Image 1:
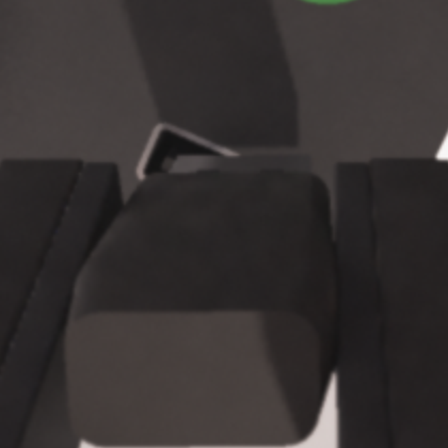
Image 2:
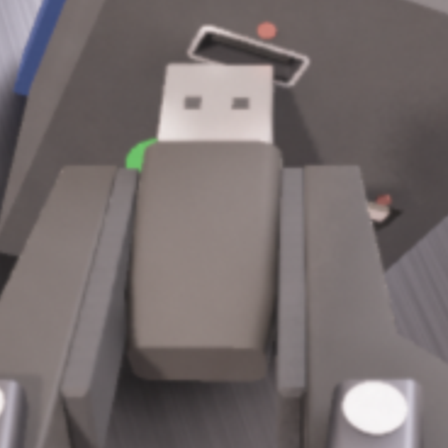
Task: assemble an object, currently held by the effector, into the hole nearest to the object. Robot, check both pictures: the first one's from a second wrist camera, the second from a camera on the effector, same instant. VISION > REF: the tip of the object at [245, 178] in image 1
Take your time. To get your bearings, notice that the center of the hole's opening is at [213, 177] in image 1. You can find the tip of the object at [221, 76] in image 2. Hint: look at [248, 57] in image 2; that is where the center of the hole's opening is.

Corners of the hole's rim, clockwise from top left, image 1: [161, 126], [286, 181], [264, 227], [140, 174]
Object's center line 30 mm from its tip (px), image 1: [205, 335]
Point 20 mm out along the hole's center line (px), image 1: [182, 260]
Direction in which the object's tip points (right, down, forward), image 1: [-0.01, -0.21, 0.98]
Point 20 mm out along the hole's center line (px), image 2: [240, 203]
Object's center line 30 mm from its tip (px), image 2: [201, 315]
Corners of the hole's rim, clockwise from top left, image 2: [206, 28], [306, 59], [288, 84], [190, 54]
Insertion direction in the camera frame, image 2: [0.01, -0.78, 0.63]
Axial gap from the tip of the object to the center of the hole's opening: 2.4 mm
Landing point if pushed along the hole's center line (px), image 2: [222, 60]
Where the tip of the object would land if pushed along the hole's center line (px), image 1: [247, 171]
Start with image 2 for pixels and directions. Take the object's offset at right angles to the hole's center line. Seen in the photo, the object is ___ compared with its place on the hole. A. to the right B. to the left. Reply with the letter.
B
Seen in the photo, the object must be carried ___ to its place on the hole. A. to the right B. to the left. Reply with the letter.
A
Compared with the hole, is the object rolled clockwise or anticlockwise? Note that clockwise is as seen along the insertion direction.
Anticlockwise
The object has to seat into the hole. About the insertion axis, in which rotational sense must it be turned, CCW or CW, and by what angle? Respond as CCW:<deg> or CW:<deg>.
CW:24.9
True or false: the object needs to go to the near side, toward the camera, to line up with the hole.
True
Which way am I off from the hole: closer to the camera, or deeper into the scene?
Deeper into the scene.
